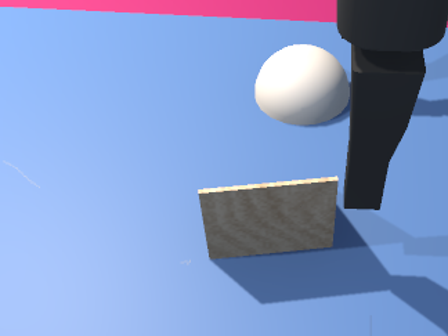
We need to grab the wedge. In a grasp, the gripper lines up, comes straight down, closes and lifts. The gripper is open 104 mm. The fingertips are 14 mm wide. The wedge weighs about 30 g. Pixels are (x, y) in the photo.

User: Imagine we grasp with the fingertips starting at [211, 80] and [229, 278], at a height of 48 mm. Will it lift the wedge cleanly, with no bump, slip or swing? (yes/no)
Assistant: no
